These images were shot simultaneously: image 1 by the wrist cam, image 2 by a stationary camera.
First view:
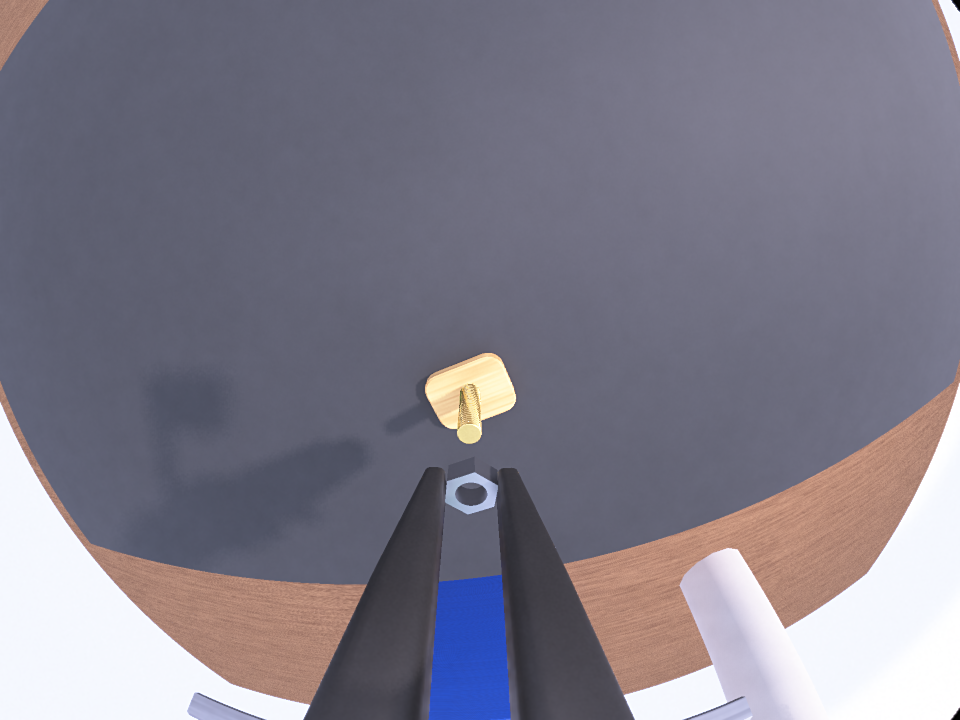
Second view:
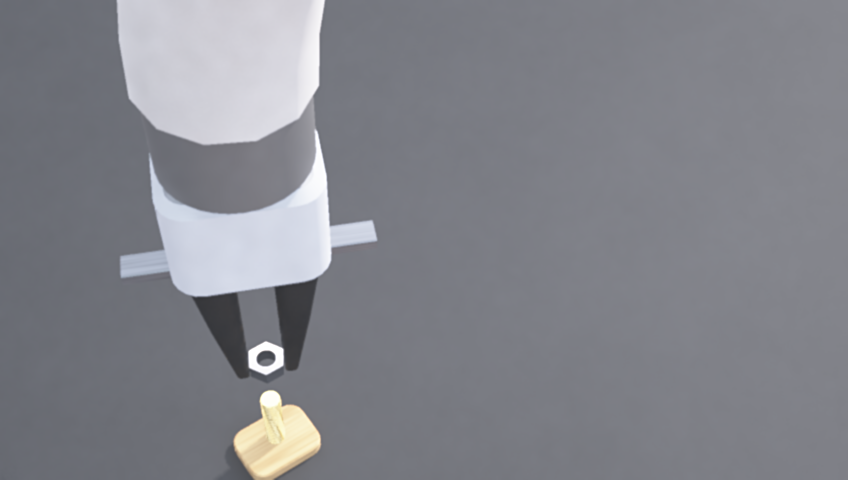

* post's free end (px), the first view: (469,434)
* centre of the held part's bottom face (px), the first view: (471,477)
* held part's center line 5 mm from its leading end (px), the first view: (471,487)
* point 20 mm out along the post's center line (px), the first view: (468,465)
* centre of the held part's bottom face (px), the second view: (267,367)
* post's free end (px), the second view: (270,398)
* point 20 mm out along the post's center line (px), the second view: (266,377)
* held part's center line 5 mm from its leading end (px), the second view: (266,362)
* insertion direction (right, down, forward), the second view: [-0.02, 0.63, 0.78]
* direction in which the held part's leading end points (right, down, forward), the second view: [-0.02, 0.63, 0.78]
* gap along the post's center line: 27.7 mm
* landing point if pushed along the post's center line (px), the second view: (272,397)
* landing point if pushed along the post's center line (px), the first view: (471,433)
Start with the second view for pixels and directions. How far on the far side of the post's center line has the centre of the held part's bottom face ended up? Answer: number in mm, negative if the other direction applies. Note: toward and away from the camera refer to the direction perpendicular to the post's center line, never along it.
0.5
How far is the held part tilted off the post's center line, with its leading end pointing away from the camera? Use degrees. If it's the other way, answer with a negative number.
0
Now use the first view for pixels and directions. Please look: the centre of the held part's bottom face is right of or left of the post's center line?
right
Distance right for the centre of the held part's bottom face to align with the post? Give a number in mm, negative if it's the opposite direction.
-1.0
